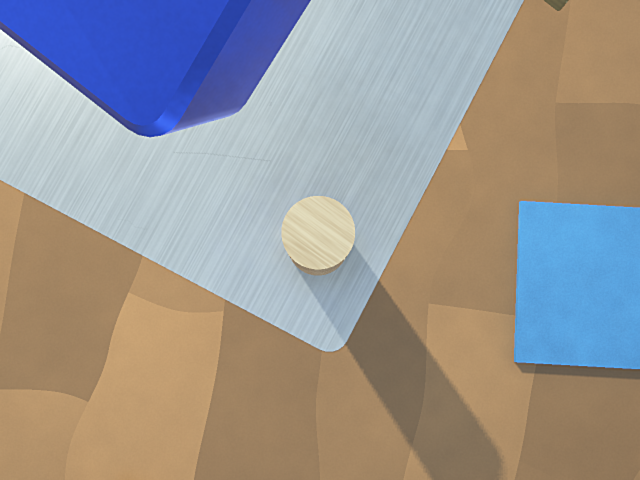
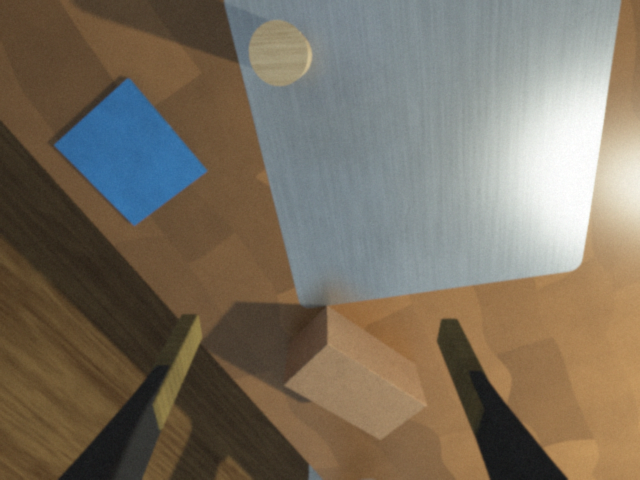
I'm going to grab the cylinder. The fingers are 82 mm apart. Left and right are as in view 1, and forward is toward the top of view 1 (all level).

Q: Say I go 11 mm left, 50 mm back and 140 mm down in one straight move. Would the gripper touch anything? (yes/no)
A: no
